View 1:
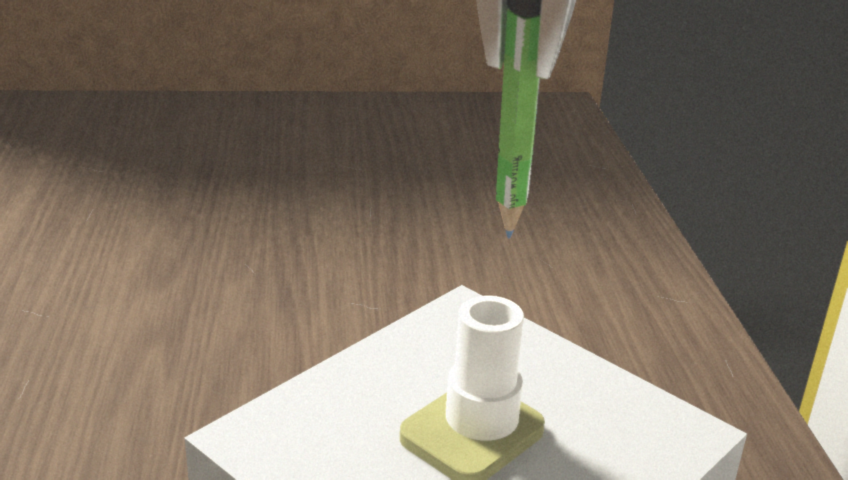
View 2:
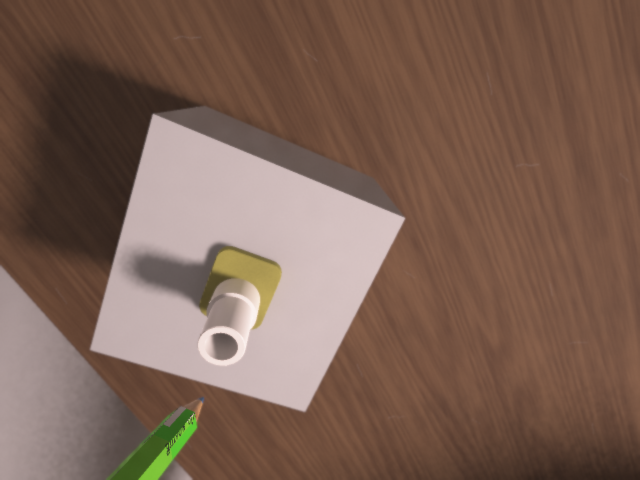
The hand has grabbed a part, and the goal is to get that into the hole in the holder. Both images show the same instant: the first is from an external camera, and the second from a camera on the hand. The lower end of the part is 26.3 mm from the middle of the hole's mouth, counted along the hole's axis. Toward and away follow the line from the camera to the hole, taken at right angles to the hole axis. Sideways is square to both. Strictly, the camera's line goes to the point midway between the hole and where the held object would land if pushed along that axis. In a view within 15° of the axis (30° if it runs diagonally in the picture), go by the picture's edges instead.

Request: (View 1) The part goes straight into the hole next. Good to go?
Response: Not yet. Swing the part's tail end 22 degrees to the far side, pivoting on its leading end. Shift the part 3.2 mm left and 3.6 mm to the near side. Then slide it straight in.
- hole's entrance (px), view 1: (491, 312)
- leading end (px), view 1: (508, 237)
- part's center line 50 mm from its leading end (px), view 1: (518, 121)
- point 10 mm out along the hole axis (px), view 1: (493, 286)
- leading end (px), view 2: (202, 398)
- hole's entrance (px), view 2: (221, 346)
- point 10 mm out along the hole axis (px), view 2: (216, 361)
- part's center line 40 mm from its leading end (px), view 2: (153, 455)
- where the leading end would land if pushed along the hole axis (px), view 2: (217, 354)
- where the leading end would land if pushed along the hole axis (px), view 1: (502, 307)
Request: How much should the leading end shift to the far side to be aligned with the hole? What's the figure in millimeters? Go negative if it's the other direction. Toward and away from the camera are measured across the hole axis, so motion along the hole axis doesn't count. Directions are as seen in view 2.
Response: -4.8
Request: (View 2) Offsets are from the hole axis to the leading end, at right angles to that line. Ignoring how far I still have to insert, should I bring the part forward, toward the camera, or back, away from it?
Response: I should bring it forward.
